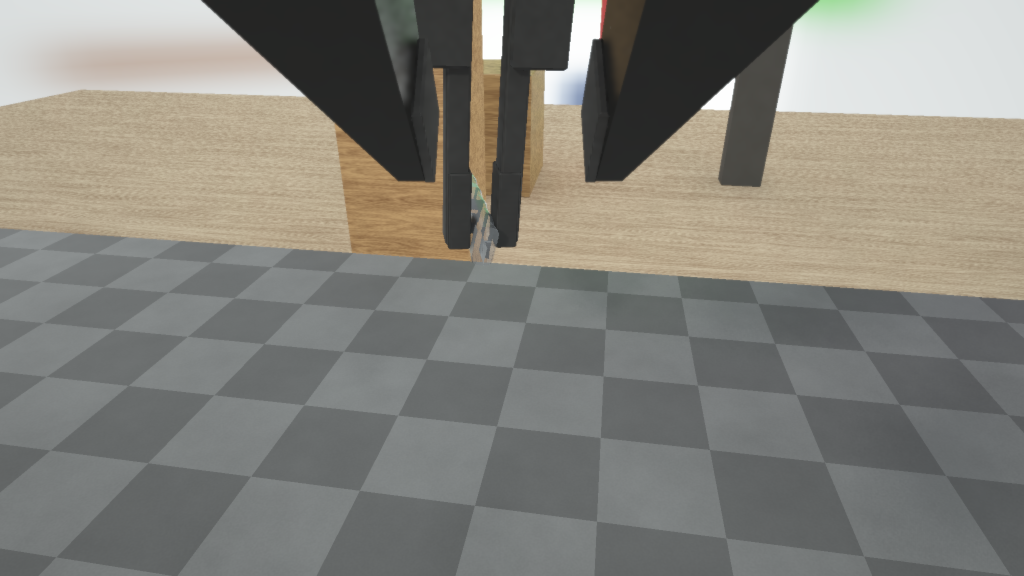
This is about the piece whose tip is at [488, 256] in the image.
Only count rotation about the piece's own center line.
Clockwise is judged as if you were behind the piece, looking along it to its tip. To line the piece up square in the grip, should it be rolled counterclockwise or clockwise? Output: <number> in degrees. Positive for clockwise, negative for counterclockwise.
10
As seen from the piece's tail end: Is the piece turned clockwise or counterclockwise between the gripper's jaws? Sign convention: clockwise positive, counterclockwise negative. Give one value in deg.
-10
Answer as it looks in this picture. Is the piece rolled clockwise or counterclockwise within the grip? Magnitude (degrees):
10° clockwise
